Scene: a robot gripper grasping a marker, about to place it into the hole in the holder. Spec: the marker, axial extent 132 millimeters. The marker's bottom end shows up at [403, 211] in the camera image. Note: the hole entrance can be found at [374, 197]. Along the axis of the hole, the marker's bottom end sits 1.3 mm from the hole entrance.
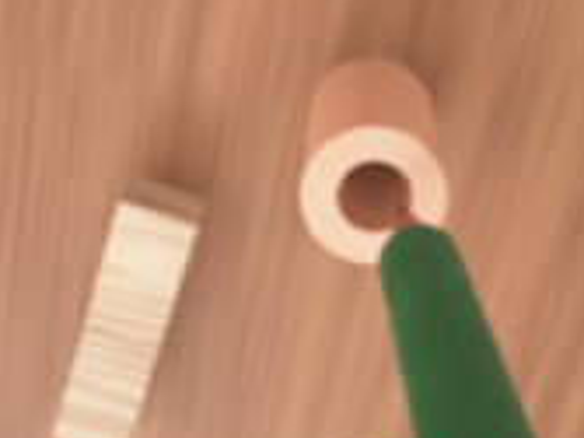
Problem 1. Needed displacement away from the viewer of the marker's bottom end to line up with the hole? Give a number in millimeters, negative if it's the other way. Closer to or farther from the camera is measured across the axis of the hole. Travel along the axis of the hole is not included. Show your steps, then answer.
Leading end at [403, 211], hole at [374, 197]
Gap along the axis ≈ 1.3 mm
Pushed straight in, it lands at [402, 208]
Its miss has a component of 13.0 px away from the viewer
Scale that way ≈ 5.18 px/mm
Offset = 13.0 / 5.18 = 2.5 mm
Answer: -2.5
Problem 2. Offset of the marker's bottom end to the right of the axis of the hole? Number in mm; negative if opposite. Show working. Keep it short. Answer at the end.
Leading end at [403, 211], hole at [374, 197]
Gap along the axis ≈ 1.3 mm
Pushed straight in, it lands at [402, 208]
Its miss has a component of 27.4 px to the right
Scale that way ≈ 5.51 px/mm
Offset = 27.4 / 5.51 = 5.0 mm
Answer: +5.0
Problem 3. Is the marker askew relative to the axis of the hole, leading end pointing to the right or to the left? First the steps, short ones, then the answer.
Leading end at [403, 211]
50 mm back along its center line: [439, 329]
If it were straight, that would be at [416, 342]
The difference has a component of 23.7 px to the right
At about 7.13 px/mm, that's 23.7 / 7.13 = 3.3 mm
Its back end leans asin(3.3 / 50) = 4° that way, so its leading end points to the left
Answer: left
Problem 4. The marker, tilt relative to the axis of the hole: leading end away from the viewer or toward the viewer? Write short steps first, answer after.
If it were straight, the marker would be seen about 22° from end-on
It's seen about 20° from end-on
Its back end leans 22 - 20 = 2° toward the viewer, so its leading end points away from the viewer
Answer: away
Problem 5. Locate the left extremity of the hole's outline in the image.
[335, 199]
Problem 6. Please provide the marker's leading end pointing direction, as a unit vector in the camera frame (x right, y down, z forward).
[-0.11, -0.42, 0.90]
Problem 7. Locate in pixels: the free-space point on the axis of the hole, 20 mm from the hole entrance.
[376, 240]
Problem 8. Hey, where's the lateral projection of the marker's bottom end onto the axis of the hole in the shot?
[374, 199]
